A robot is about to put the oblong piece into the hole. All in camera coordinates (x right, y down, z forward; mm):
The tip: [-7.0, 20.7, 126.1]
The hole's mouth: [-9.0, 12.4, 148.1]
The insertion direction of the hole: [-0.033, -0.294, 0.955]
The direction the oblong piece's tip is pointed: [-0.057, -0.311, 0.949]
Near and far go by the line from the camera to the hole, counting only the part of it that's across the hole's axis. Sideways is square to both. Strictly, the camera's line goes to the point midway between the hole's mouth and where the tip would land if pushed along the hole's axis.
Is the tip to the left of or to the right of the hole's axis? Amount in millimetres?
1.4 mm right

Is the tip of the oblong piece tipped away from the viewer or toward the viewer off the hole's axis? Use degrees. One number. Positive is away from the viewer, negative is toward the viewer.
-1

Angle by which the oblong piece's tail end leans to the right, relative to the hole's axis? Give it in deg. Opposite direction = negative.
+1

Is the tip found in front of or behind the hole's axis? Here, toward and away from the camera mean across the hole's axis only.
Behind
